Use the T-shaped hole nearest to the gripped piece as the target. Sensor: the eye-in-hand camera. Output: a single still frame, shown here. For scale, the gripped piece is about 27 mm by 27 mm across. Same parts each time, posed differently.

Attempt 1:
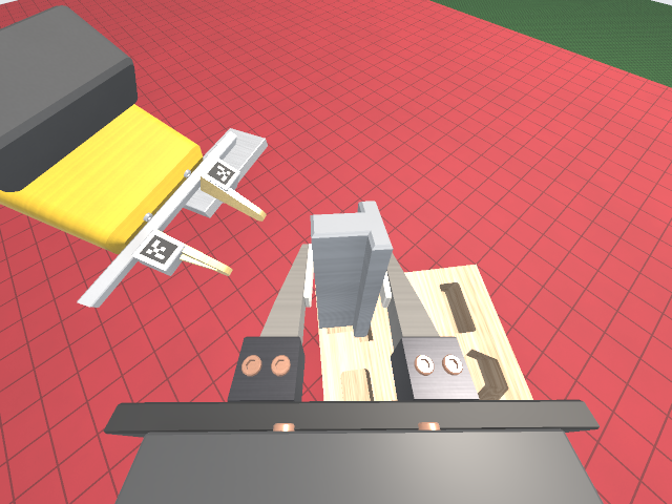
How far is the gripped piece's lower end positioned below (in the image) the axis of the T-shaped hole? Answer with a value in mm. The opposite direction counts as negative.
0.2
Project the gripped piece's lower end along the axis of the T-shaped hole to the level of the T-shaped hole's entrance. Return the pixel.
(340, 320)

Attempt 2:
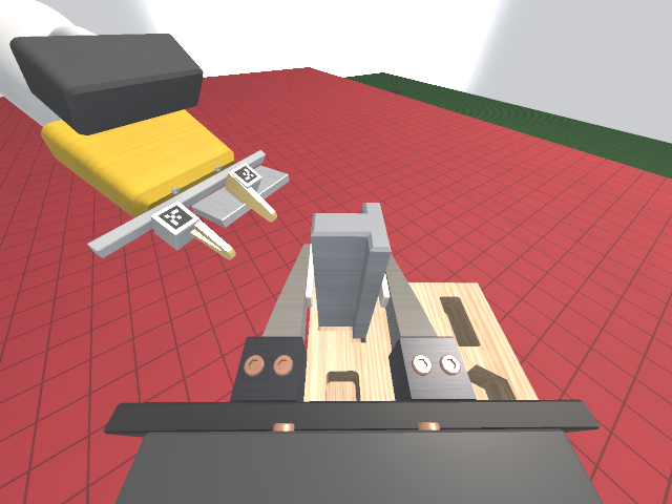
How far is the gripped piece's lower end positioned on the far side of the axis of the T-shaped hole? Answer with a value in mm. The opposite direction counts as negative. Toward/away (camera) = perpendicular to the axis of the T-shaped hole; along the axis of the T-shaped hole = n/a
0.0
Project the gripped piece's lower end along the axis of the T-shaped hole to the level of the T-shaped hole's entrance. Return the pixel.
(341, 319)

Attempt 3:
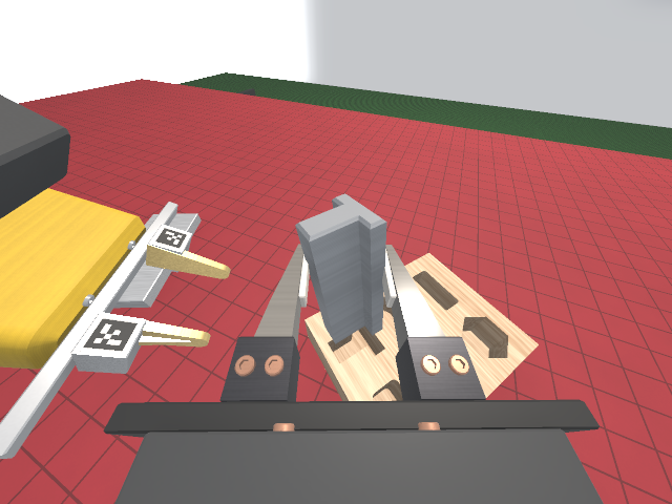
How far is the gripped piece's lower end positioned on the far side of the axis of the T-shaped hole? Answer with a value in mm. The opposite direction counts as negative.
4.1
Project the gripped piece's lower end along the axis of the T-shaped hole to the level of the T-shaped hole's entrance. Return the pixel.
(348, 333)

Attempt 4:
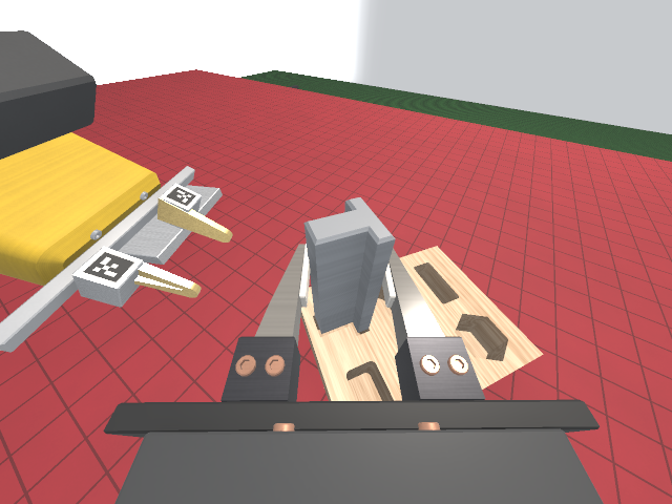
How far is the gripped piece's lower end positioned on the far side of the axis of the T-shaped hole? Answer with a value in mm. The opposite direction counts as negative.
0.3
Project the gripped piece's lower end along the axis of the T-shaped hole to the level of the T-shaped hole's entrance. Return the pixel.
(338, 317)

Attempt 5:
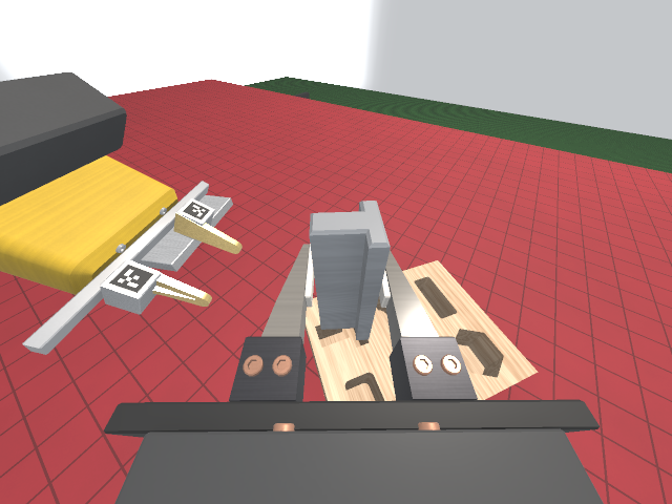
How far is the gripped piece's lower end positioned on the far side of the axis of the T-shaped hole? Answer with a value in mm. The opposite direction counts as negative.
1.1
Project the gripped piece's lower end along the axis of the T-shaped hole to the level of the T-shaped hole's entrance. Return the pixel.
(342, 328)

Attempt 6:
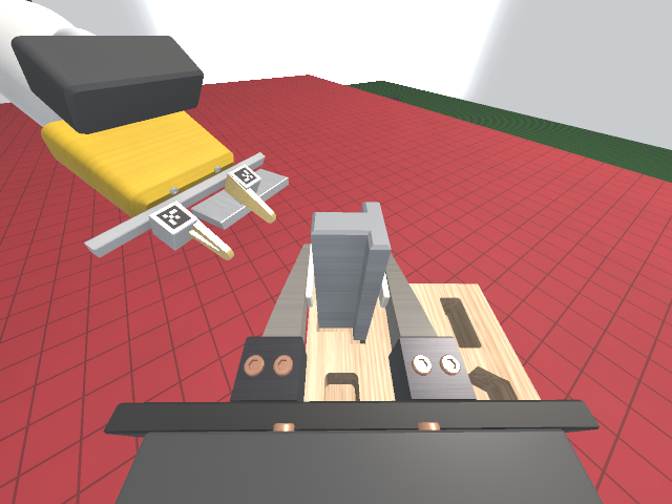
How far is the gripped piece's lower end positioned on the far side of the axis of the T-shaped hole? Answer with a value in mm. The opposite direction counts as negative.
0.4
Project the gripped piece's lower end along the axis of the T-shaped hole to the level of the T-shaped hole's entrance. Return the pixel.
(341, 320)

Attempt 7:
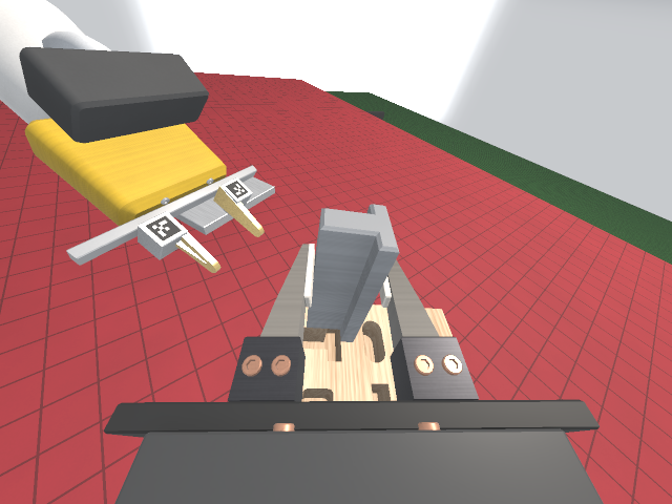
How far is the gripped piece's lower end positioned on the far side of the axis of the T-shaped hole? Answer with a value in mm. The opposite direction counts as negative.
3.4
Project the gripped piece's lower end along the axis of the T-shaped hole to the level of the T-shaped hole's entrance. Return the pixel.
(325, 334)

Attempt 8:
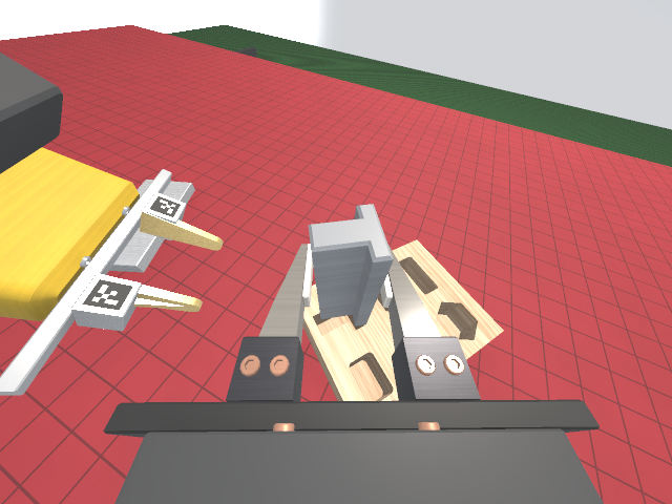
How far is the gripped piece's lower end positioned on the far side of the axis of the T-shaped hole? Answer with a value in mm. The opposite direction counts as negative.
2.3
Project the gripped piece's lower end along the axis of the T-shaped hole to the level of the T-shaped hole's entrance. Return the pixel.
(339, 313)
